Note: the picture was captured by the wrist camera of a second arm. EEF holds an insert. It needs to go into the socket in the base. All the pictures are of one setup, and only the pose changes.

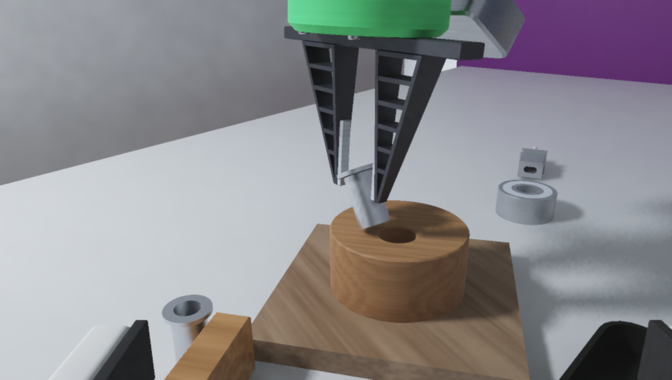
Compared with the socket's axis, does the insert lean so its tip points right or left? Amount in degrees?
20° right

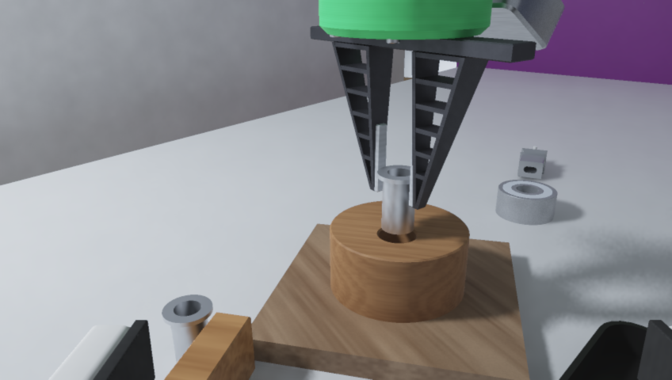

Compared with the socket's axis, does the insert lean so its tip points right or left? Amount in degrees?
0°

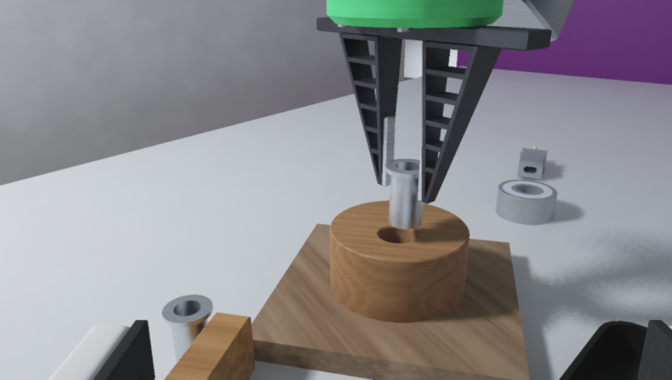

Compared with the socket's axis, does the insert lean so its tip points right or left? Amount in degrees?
1° left

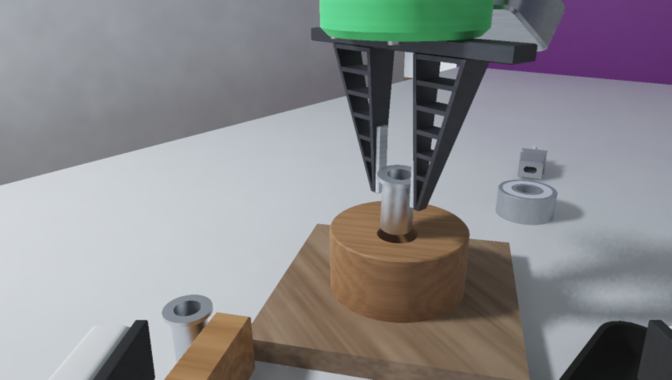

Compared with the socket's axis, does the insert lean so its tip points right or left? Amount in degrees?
2° left

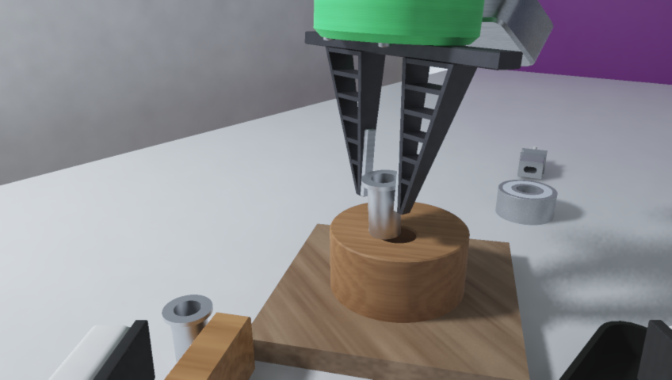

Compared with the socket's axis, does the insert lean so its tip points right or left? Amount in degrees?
3° right

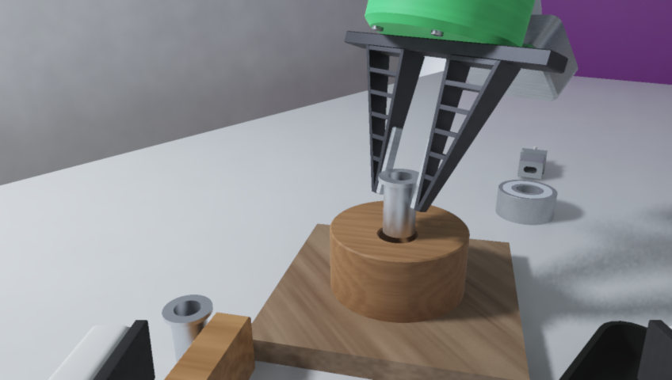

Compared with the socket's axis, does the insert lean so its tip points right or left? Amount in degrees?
0°

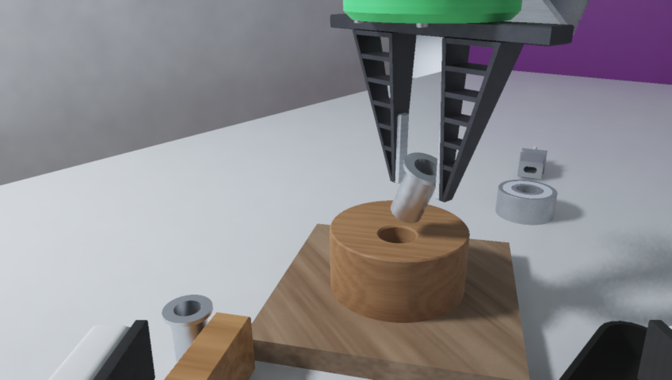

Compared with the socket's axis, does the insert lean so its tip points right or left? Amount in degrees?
17° left

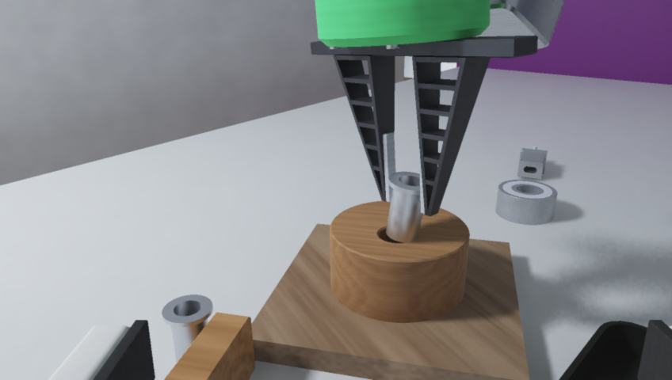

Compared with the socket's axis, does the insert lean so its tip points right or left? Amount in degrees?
6° left
